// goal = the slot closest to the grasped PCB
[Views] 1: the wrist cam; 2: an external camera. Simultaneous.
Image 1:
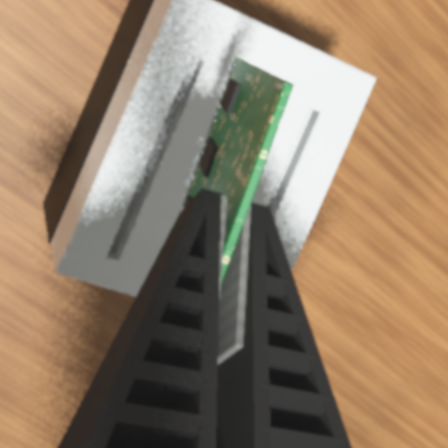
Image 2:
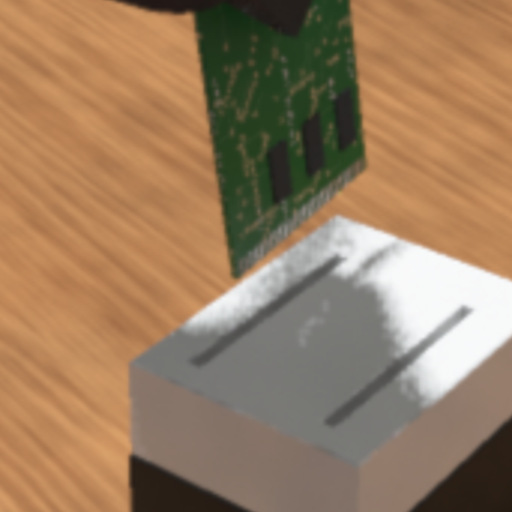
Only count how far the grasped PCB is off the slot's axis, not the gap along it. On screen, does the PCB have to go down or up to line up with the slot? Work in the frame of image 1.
Down
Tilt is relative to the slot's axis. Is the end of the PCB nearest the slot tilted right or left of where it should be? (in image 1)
right
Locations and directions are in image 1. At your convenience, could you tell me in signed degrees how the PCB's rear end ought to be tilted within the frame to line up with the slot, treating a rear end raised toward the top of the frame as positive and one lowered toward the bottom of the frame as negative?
-2°
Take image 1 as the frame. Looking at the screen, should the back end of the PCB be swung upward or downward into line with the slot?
downward
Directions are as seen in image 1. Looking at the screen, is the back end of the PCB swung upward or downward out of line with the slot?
upward
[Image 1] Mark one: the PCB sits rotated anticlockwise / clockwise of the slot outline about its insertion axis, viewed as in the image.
anticlockwise
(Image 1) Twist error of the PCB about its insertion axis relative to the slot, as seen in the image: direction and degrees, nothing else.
counterclockwise 4°
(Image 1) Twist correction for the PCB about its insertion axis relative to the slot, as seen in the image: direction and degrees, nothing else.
clockwise 4°
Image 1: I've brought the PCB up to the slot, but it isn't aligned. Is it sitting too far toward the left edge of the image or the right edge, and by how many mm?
The right edge, 6 mm
